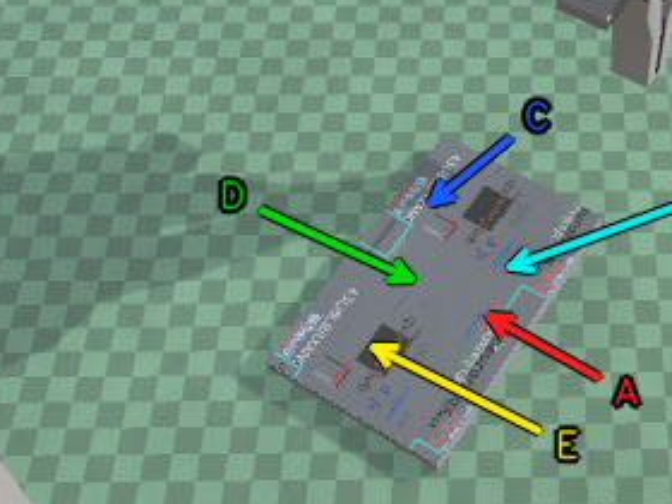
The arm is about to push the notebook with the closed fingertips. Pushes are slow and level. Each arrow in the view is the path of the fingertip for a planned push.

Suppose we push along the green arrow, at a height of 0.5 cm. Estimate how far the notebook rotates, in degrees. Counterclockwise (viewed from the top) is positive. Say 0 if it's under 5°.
0
